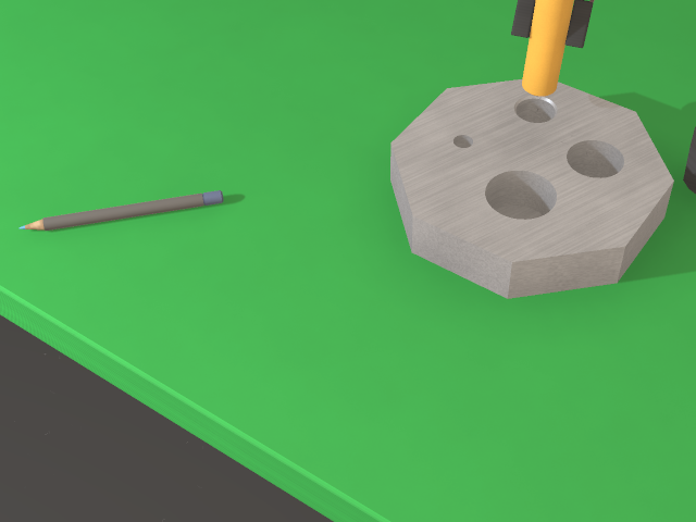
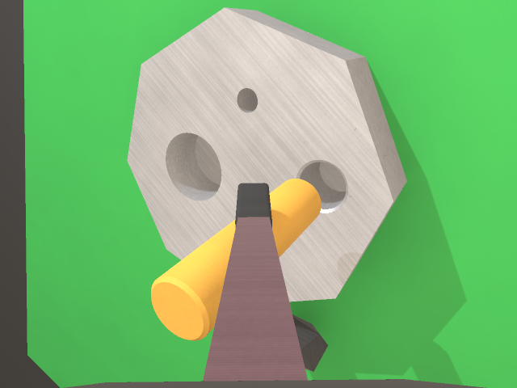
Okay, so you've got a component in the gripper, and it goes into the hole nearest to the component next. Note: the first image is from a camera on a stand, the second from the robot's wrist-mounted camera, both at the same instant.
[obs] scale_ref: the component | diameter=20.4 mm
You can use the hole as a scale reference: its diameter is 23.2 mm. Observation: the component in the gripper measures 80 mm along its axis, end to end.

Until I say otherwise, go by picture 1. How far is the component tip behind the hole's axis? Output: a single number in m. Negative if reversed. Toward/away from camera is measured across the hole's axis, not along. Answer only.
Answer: -0.0022
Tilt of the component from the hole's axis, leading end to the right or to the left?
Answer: Left
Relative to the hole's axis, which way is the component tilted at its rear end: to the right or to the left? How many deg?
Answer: Right, 2°
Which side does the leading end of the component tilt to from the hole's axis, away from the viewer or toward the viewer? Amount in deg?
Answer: 0°
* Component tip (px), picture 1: (539, 86)
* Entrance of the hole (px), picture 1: (535, 109)
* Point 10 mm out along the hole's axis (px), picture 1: (537, 95)
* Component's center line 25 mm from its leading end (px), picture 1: (545, 51)
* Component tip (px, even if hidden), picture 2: (299, 200)
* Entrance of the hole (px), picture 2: (320, 186)
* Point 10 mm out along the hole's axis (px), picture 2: (312, 194)
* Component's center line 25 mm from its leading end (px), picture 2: (272, 225)
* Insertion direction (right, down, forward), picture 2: [0.51, -0.33, 0.80]
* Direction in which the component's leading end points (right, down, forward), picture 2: [0.51, -0.36, 0.78]
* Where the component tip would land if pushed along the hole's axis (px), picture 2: (316, 186)
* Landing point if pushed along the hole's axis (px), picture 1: (535, 111)
